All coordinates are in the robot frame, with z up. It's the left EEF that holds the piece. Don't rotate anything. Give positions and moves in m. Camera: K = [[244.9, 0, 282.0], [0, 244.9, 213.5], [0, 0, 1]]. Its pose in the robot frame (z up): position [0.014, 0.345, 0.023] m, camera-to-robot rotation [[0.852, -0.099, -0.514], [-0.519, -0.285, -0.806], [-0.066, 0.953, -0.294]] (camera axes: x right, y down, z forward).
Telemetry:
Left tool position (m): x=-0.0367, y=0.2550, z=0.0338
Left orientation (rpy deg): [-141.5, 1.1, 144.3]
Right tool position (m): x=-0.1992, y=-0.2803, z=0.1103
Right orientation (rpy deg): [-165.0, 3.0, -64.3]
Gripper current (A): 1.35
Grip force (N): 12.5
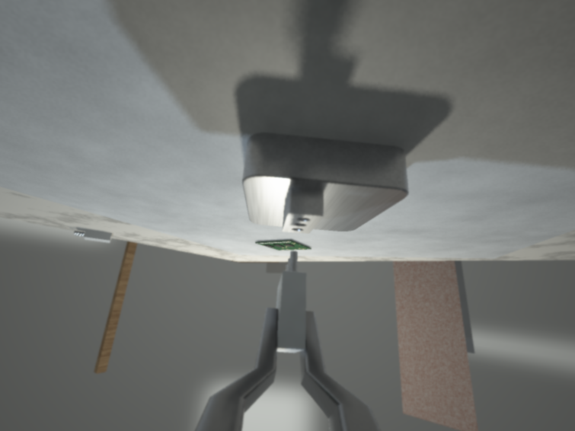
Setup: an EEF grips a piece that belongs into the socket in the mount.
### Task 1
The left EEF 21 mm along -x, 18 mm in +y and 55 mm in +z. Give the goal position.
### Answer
x=-0.0577, y=0.2730, z=0.0888
